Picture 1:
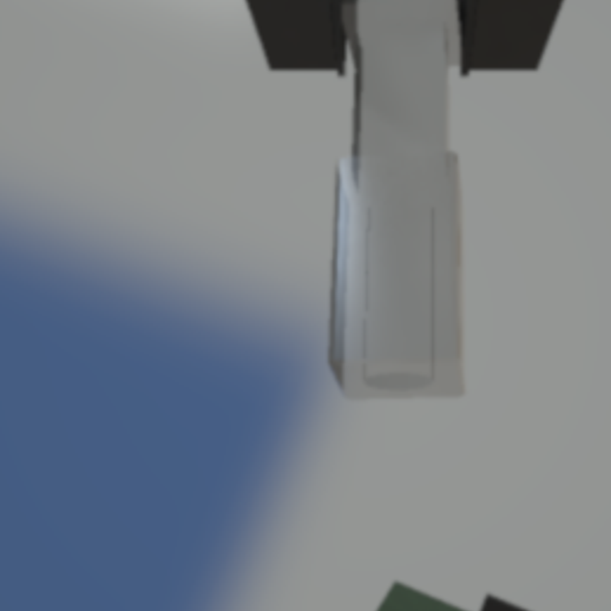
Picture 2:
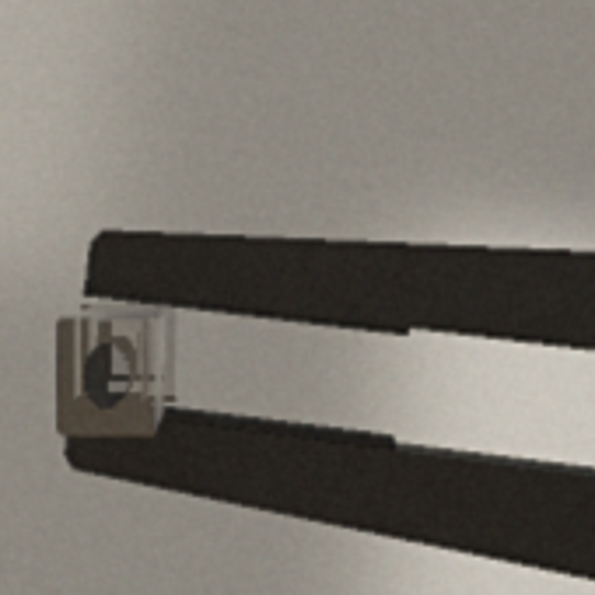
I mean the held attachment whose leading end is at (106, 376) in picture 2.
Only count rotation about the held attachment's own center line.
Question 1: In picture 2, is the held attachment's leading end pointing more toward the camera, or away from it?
toward
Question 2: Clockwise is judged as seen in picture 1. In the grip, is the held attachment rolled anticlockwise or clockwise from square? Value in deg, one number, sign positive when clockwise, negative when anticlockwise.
-6.8
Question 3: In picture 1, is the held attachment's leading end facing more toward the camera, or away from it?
toward
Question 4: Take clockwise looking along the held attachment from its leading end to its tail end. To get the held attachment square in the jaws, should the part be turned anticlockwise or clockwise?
clockwise
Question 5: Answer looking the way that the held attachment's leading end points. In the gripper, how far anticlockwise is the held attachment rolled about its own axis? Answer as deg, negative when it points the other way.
-6.8
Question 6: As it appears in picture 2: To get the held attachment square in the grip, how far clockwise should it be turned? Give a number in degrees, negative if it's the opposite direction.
6.8
